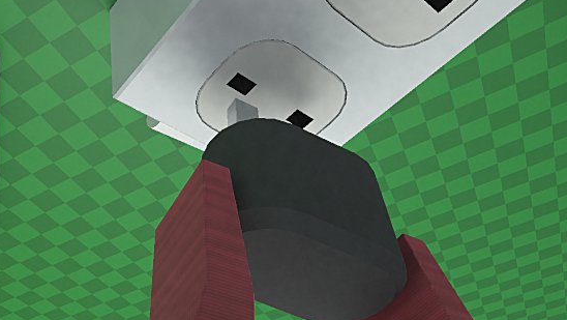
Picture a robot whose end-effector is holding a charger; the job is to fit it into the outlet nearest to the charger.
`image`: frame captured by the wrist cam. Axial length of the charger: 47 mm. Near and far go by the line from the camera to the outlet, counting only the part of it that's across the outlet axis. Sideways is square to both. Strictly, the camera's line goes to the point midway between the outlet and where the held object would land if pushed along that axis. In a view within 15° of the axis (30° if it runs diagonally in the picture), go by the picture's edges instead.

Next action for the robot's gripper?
Tilt the charger's rear end 8° to the right and 7° away from the viewer, pivoting on its leading end. Turn it 11° clockwise, as seen from its rear end. Then push it straight in.

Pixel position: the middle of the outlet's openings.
(271, 102)

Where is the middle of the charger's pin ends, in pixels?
(279, 124)

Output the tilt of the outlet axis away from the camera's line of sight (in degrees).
42

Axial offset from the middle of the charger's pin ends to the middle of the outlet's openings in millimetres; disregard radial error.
9.1 mm

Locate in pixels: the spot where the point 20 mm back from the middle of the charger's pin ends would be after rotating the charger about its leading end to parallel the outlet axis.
(303, 183)

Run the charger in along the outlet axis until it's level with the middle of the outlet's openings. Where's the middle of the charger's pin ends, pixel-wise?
(270, 102)

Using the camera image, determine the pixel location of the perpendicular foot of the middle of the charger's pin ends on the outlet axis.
(280, 125)

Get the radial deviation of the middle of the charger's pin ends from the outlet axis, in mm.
0.2
